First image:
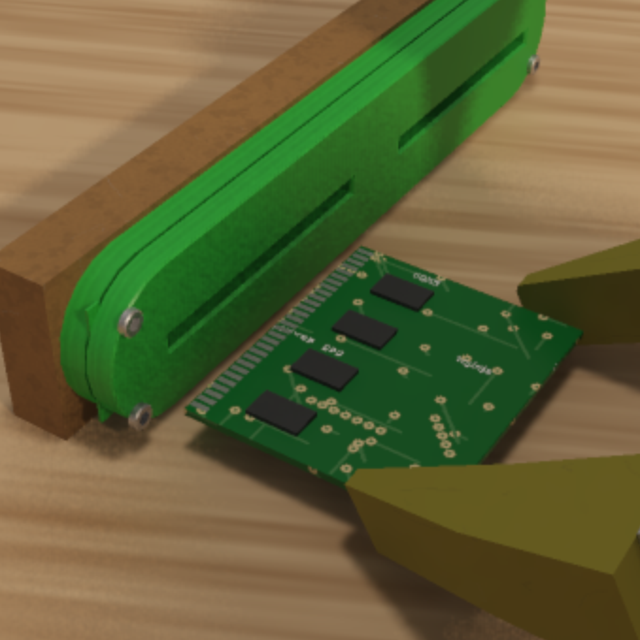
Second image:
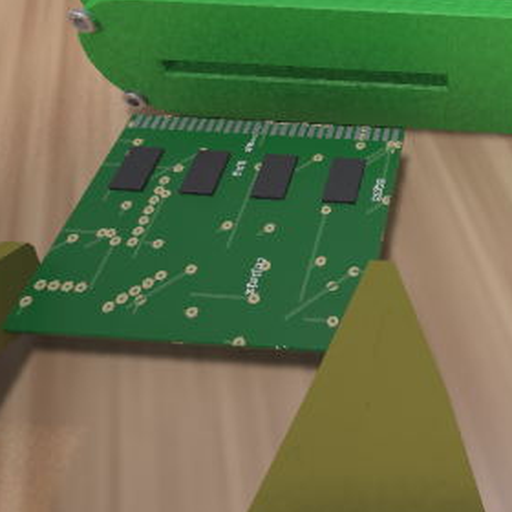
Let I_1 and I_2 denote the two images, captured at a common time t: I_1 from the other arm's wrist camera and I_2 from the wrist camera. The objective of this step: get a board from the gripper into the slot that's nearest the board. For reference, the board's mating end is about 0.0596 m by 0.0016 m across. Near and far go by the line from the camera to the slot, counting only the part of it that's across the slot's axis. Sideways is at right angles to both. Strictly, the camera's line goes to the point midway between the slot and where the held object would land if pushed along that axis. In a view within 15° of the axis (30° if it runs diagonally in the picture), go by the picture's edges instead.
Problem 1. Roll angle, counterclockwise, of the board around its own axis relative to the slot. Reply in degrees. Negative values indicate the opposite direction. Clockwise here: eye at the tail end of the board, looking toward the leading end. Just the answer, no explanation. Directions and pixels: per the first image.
0
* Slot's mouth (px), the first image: (268,258)
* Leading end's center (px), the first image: (278,323)
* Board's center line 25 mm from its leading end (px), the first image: (391,371)
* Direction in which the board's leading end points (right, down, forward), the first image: [-0.85, -0.37, 0.36]
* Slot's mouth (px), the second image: (302,75)
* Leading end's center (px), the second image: (268,123)
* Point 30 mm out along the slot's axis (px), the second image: (260,185)
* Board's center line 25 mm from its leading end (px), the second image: (230,217)
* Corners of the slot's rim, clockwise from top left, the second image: (159,61), (444,76), (445,88), (165,73)
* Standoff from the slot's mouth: 7.4 mm
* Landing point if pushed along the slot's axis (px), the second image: (278,99)
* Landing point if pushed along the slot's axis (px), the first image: (246,310)
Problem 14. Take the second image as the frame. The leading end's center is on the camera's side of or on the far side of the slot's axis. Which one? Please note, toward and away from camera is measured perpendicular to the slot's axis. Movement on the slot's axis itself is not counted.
Far side
